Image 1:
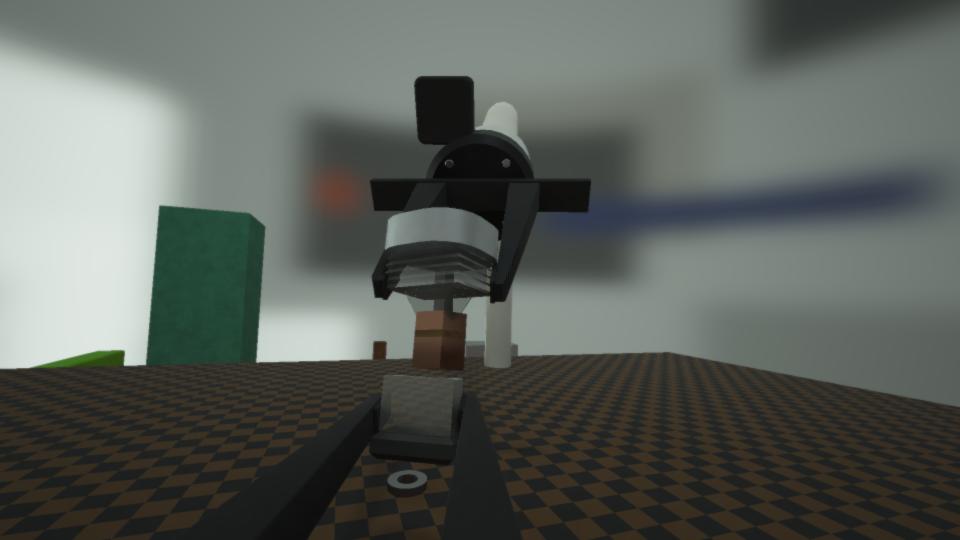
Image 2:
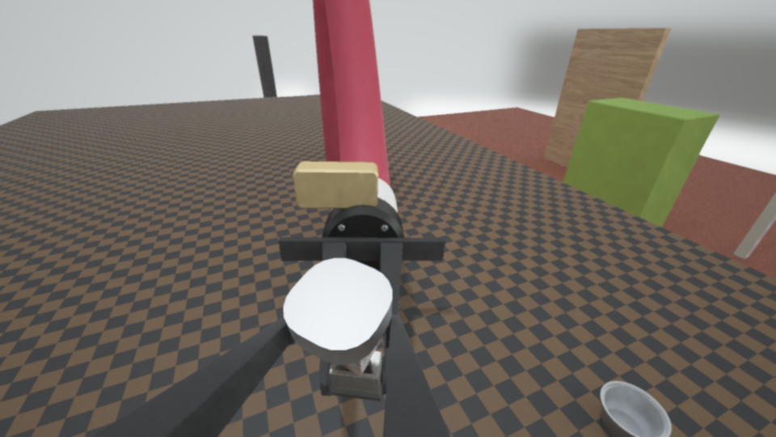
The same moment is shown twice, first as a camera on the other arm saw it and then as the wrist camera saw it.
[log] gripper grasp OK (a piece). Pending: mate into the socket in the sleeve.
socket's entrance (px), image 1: (424, 376)
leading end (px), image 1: (433, 369)
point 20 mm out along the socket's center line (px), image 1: (429, 314)
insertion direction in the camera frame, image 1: [-0.05, 0.97, -0.25]
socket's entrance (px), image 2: (355, 362)
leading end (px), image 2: (349, 359)
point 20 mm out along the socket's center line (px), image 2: (352, 340)
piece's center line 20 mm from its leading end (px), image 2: (345, 337)
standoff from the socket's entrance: 0.23 cm
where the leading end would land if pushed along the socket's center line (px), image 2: (350, 361)
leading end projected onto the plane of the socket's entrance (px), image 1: (432, 377)
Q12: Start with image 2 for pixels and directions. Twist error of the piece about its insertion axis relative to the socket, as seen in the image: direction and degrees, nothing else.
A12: clockwise 21°
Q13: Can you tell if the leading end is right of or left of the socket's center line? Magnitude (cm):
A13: 0.25 cm left
